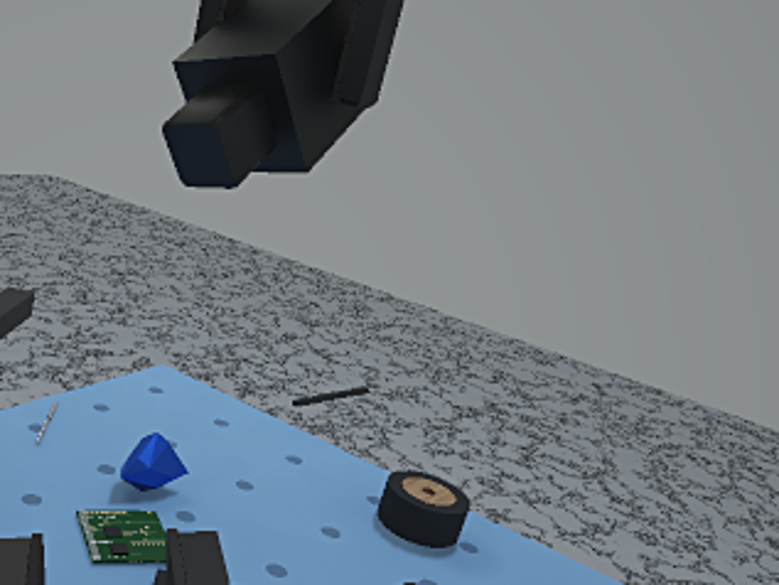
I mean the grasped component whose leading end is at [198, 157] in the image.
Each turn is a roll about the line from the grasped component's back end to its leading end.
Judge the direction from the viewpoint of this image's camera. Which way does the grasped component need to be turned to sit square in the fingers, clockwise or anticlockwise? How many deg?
15° clockwise

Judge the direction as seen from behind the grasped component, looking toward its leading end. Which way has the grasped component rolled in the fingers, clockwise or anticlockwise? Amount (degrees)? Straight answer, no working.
15° clockwise
